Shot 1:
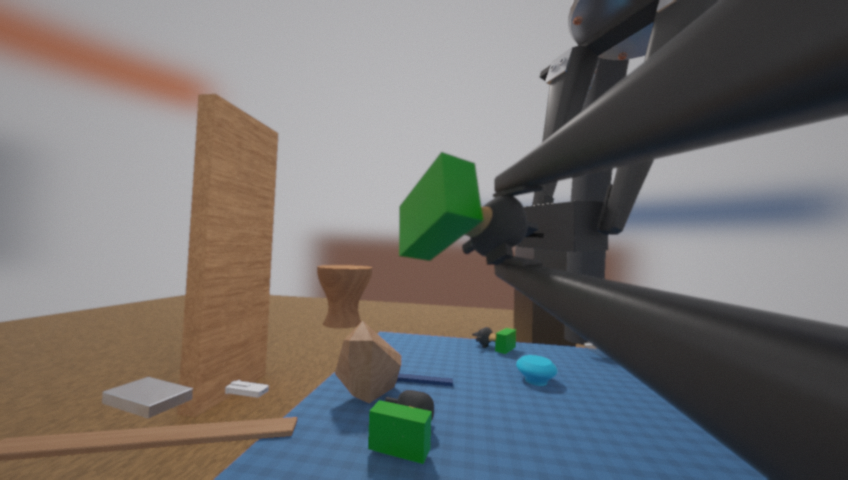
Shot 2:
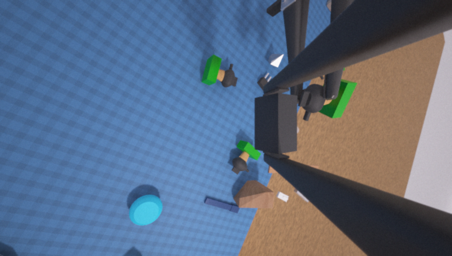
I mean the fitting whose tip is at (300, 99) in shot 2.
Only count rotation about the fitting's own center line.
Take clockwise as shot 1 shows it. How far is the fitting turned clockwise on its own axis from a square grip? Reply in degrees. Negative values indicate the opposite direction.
-26

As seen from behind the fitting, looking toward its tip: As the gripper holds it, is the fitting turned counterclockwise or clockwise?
counterclockwise

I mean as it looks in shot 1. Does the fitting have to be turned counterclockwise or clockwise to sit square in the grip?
clockwise
